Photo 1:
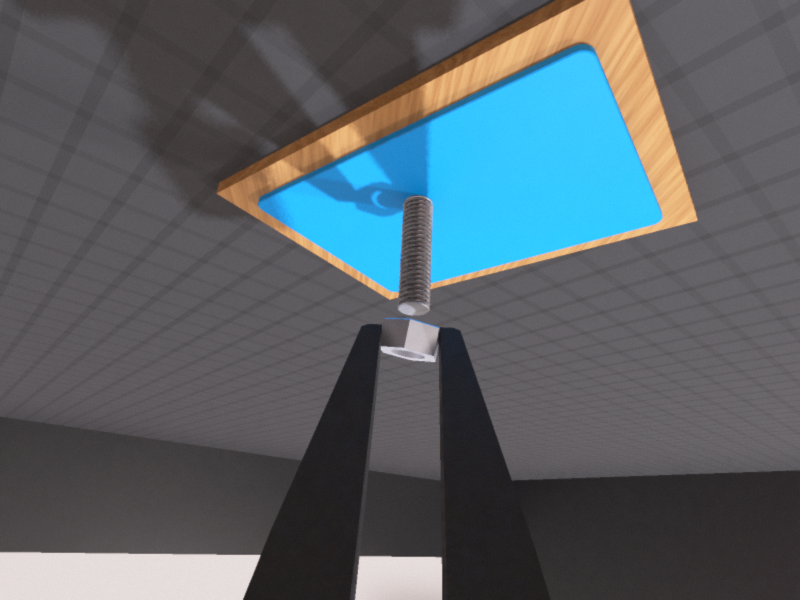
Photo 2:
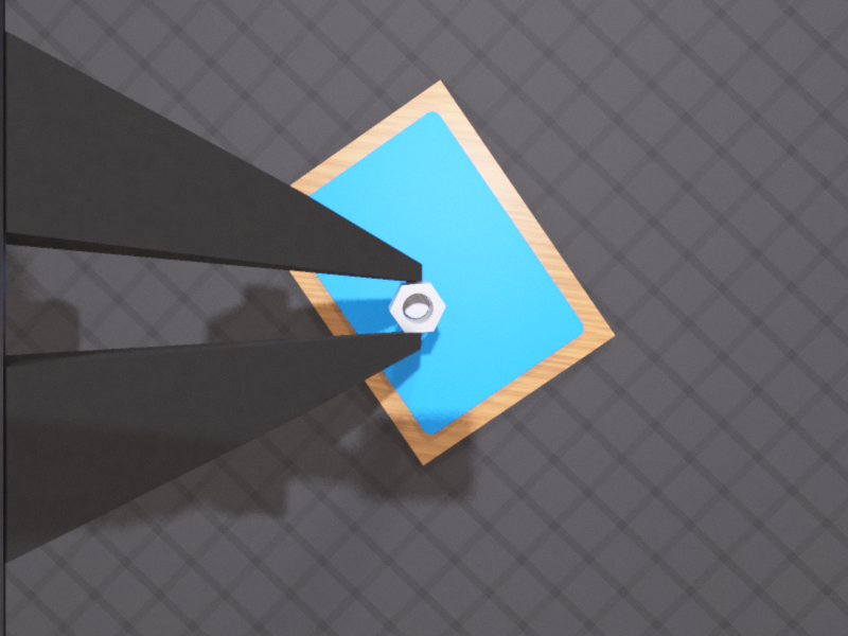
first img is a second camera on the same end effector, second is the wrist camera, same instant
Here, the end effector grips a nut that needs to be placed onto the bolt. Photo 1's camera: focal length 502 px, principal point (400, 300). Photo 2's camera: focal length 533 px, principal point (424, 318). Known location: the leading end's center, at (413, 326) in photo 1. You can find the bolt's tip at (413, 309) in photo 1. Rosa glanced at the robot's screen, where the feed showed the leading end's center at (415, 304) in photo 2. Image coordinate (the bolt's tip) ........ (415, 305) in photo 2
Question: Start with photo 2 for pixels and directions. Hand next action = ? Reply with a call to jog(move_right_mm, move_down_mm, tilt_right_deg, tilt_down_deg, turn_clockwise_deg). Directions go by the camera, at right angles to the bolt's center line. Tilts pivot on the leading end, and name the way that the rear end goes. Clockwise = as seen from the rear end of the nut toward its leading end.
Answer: jog(0.0, 0.1, -8, -9, 0)

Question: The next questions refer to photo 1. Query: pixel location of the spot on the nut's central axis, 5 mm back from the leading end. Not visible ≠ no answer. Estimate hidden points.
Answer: (409, 342)

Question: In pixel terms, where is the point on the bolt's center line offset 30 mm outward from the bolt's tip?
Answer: (409, 409)

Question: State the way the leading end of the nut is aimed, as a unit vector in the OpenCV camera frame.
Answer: [0.20, -0.94, 0.27]

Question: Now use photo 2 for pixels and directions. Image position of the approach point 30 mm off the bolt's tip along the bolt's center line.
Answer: (412, 304)

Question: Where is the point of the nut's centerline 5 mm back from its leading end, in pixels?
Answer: (416, 306)

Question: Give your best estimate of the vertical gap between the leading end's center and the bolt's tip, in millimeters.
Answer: 5.4 mm

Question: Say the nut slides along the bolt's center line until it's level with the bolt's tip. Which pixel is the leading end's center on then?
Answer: (415, 304)

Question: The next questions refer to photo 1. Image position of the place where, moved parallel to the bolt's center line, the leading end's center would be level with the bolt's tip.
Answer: (413, 309)
